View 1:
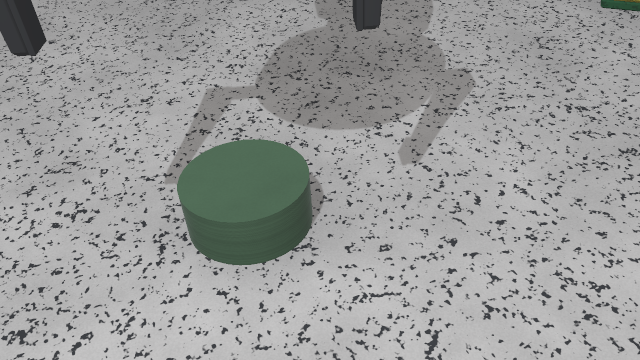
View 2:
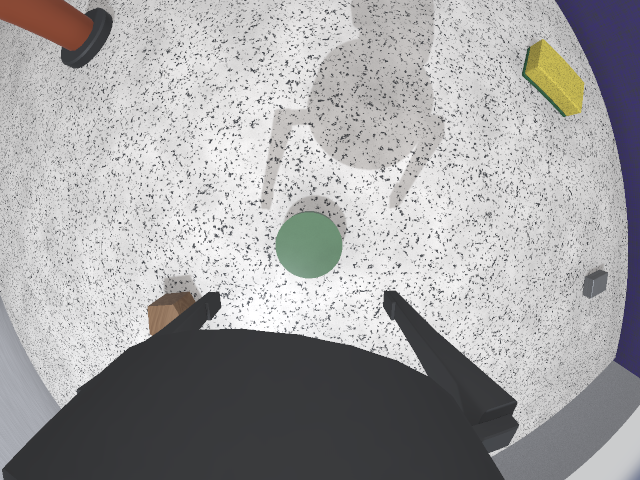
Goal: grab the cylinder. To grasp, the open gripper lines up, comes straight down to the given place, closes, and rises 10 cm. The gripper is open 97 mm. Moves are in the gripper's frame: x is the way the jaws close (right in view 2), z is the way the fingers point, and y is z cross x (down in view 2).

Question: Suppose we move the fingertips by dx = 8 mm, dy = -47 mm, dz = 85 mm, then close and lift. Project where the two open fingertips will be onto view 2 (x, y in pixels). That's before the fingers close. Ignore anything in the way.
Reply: [258, 212] and [370, 210]

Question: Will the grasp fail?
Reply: Yes.

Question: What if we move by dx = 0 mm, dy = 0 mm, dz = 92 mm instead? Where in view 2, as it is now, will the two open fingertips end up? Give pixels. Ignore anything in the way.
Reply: [253, 263] and [359, 261]

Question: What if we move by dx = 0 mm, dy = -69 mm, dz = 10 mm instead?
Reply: [218, 183] and [382, 179]

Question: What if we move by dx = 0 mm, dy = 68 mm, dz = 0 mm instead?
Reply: [235, 387] and [375, 387]

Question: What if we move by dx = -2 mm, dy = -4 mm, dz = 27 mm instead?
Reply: [230, 279] and [372, 278]
